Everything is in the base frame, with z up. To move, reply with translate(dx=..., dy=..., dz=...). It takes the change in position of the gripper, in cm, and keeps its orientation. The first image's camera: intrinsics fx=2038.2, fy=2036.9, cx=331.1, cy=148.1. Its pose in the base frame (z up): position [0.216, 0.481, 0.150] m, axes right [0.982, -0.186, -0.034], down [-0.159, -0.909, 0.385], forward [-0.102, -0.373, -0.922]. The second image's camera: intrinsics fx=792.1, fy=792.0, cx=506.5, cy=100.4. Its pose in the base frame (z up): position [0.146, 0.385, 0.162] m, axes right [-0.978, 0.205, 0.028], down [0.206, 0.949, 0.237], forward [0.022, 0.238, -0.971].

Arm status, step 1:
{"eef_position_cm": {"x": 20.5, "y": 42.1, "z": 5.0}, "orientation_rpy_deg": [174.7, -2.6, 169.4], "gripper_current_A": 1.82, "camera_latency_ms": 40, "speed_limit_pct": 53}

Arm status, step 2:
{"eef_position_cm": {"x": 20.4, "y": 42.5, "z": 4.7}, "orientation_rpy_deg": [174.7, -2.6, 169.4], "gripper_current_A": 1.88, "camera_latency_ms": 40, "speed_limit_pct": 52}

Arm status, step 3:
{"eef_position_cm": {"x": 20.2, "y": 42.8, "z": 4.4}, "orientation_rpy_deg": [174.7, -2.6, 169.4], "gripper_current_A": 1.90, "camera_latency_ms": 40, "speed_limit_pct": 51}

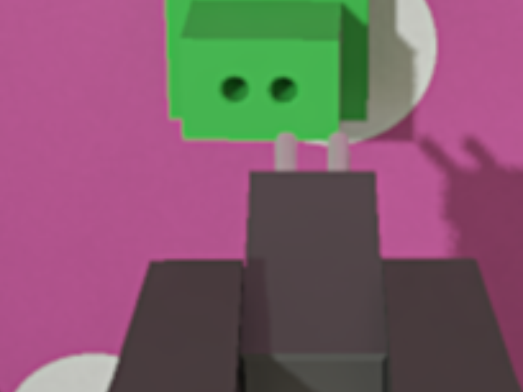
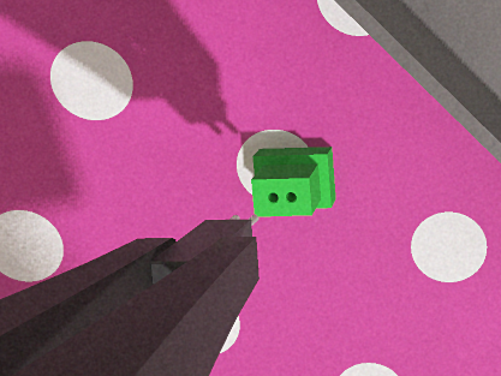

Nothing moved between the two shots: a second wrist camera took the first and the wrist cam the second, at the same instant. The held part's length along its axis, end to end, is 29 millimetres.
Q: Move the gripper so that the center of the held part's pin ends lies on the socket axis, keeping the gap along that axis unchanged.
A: translate(dx=-0.4, dy=0.1, dz=0.0)
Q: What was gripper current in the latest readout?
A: 1.90 A
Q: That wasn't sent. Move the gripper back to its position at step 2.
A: translate(dx=0.2, dy=-0.3, dz=0.3)
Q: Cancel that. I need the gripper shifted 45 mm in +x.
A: translate(dx=4.5, dy=0.0, dz=0.0)
